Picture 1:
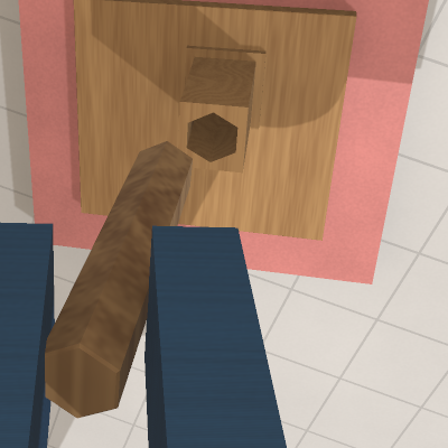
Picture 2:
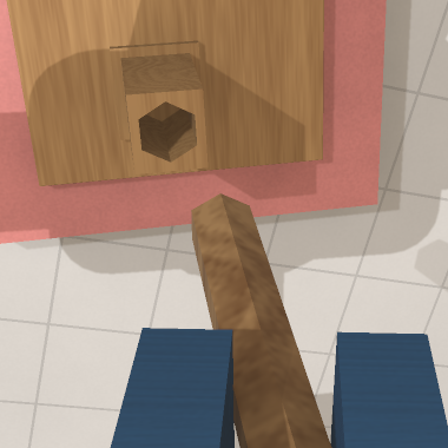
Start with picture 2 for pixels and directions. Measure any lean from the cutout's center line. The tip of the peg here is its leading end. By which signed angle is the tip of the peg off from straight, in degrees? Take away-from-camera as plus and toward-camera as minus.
-6°
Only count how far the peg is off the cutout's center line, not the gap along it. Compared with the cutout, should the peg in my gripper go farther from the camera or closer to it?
It should go closer to the camera.
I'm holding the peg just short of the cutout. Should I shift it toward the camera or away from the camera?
I should shift it toward the camera.
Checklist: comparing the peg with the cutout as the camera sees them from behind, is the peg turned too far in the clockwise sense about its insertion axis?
Yes
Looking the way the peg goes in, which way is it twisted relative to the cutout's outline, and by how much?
Clockwise, 2°
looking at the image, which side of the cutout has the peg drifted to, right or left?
right
